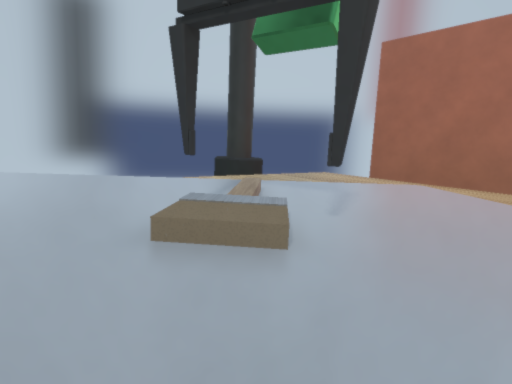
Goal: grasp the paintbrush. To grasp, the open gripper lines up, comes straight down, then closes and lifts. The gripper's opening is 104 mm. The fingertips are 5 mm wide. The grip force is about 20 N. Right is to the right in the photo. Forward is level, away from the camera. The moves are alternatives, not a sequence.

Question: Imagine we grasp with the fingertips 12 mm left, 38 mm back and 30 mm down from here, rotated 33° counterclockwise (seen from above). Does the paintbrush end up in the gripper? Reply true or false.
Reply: true

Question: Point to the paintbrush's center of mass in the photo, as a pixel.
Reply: (237, 205)

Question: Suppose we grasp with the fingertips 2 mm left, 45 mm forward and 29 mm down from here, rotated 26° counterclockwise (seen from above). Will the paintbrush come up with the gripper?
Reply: Yes

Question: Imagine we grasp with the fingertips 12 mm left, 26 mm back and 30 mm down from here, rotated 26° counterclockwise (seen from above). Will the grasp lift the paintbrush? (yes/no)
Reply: yes

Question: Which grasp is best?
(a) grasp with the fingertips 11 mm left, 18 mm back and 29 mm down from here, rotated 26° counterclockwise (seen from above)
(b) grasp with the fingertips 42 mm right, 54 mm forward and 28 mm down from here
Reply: (a)
